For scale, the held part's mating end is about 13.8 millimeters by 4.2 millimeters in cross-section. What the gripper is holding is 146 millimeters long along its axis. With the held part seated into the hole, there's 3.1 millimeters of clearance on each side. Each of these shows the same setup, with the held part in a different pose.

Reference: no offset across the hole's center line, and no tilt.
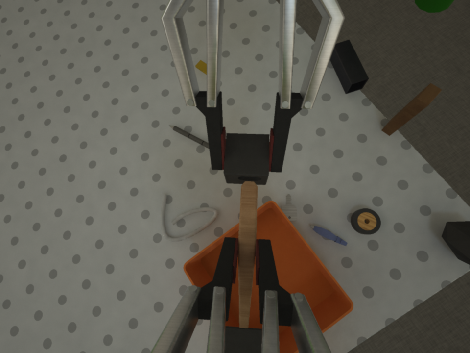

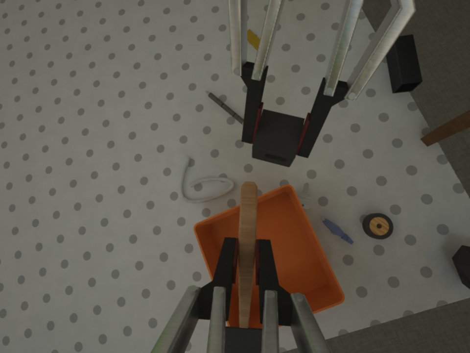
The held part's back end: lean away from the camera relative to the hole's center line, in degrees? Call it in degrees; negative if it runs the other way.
-5

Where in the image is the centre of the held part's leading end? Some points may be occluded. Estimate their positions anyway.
x=249, y=181

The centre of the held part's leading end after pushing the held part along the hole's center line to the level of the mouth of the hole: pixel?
x=257, y=152

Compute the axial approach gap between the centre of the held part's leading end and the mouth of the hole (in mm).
27.0 mm

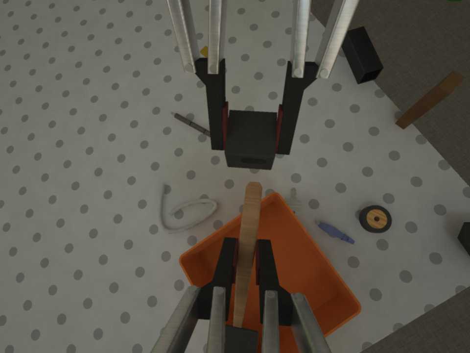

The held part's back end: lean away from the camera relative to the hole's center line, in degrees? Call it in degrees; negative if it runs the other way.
0

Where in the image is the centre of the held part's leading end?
x=254, y=182

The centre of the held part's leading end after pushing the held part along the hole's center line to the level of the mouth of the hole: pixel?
x=255, y=171

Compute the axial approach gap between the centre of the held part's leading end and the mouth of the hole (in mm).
9.3 mm

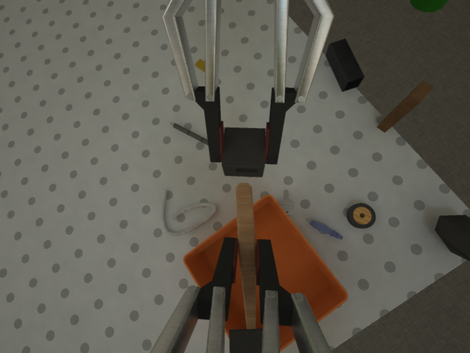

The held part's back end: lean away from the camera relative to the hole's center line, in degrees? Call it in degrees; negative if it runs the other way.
-6

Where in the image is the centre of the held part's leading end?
x=243, y=183

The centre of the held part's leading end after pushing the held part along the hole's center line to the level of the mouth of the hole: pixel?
x=244, y=170

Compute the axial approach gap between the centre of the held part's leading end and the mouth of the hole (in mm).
11.9 mm

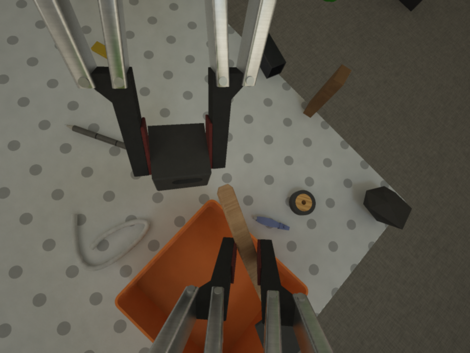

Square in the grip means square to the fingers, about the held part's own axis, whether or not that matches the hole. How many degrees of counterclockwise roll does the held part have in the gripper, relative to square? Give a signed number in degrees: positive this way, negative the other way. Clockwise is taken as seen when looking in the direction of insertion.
-31

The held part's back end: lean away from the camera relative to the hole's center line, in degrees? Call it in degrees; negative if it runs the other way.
+16

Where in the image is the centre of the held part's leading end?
x=223, y=185

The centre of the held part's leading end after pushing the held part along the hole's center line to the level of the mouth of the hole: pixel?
x=222, y=183

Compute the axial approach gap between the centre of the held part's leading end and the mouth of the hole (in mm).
1.4 mm
